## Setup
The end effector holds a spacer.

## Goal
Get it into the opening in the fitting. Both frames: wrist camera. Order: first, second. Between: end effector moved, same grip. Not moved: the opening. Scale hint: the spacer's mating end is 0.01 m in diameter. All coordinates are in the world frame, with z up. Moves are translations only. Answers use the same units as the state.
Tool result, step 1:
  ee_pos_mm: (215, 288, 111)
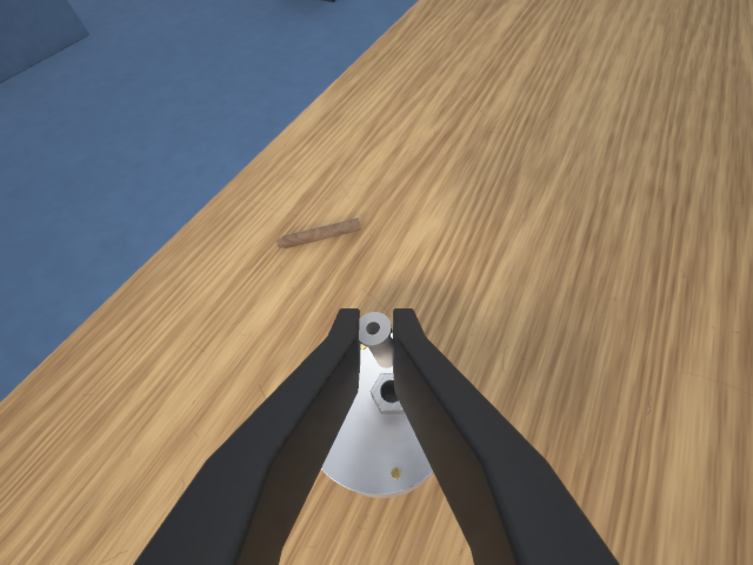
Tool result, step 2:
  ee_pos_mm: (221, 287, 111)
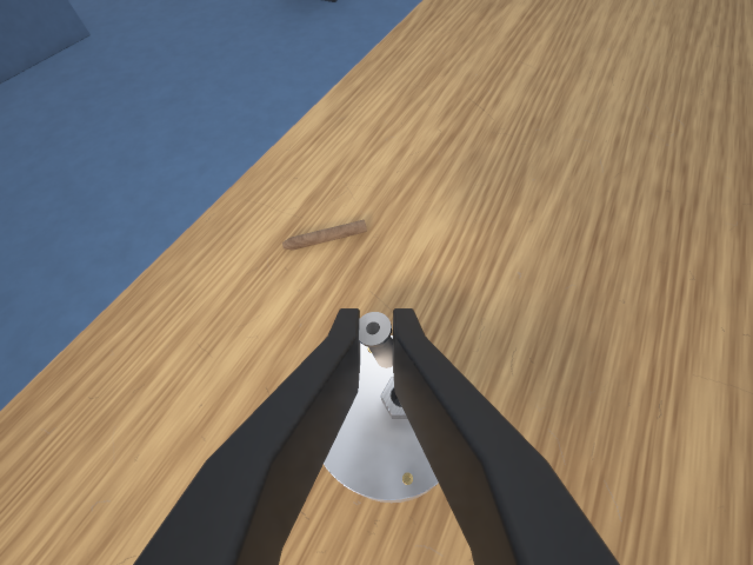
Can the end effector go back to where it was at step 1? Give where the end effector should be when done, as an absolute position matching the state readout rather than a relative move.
(215, 288, 111)
